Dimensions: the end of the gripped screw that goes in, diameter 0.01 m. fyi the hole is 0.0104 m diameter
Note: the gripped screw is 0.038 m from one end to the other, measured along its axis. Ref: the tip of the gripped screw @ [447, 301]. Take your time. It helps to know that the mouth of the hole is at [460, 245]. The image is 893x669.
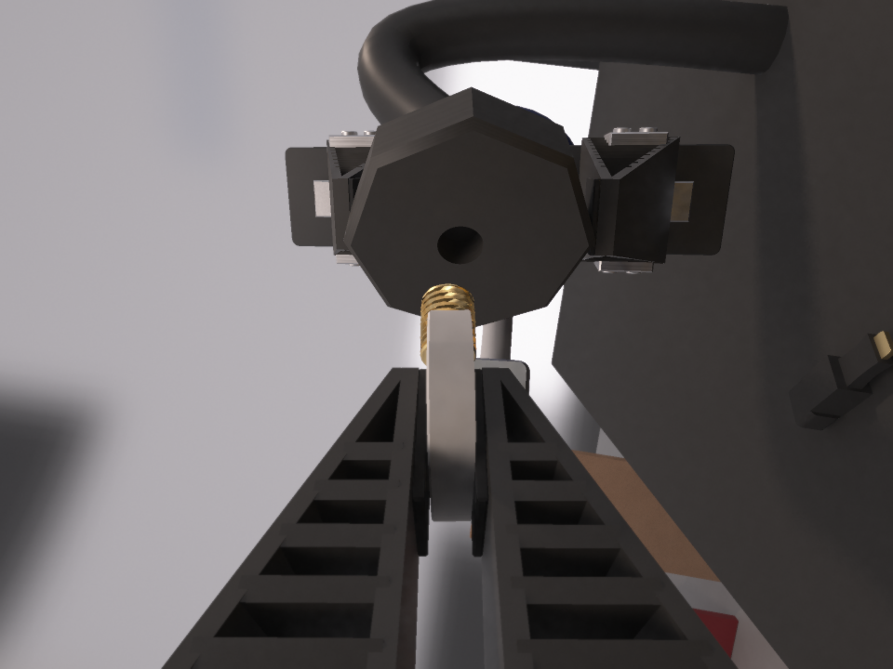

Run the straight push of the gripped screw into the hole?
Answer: Not yet. Tilt the gripped screw's tail end 3° closer to the camera, pivoting on its tip. Shift the gripped screw 2.7 mm right and 5.2 mm farther from the camera. Then guide it straight in.
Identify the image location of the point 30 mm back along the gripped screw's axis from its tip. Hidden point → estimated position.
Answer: [450, 445]
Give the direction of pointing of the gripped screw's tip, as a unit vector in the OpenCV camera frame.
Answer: [-0.01, -0.76, 0.65]
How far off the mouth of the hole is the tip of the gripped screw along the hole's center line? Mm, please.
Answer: 24.4 mm
